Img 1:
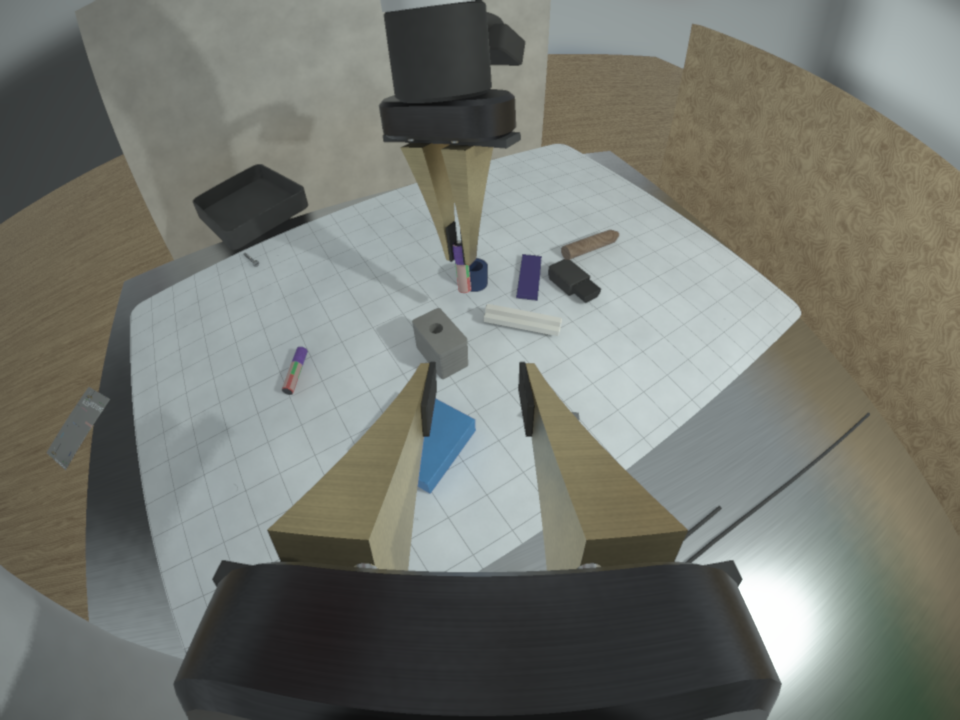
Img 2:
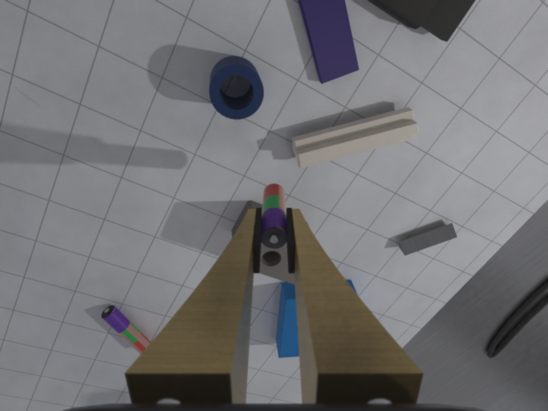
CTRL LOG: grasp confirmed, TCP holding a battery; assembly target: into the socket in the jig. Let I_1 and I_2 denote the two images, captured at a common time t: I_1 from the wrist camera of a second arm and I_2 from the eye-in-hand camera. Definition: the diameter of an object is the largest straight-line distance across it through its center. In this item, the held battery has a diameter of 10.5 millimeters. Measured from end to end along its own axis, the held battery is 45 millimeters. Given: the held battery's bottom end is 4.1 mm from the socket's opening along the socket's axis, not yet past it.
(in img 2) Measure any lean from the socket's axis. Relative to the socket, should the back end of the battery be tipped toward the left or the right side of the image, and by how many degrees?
Toward the right side, 6 degrees
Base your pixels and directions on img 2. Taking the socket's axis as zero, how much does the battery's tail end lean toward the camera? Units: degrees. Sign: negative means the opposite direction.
7
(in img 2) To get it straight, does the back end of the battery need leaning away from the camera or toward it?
Away from the camera
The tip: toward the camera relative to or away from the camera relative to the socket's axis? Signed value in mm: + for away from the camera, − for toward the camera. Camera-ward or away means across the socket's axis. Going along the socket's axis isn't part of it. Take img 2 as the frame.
-43.6
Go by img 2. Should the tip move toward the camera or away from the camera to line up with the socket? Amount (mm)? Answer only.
away, 43.6 mm
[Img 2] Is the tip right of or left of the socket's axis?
right
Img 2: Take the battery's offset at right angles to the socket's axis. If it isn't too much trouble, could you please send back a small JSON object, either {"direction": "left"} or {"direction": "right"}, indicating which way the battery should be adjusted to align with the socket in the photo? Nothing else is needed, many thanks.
{"direction": "left"}
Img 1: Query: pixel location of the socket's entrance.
(435,328)
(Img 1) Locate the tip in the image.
(464,290)
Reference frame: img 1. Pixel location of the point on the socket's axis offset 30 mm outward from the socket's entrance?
(432,300)
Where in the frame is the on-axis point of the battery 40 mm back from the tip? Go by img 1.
(460,247)
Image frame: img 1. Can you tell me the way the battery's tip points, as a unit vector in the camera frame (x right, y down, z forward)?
[0.07, 0.73, 0.68]
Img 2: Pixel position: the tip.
(273,193)
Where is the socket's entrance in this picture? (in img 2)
(271,258)
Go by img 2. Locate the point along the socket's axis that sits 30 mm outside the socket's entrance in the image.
(278,296)
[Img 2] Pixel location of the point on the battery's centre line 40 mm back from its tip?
(273,233)
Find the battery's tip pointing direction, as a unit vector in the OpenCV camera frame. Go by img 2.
[0.00, -0.43, 0.90]
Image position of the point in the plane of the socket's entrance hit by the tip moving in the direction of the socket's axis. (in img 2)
(272,189)
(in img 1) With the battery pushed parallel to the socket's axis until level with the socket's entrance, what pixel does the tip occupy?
(464,293)
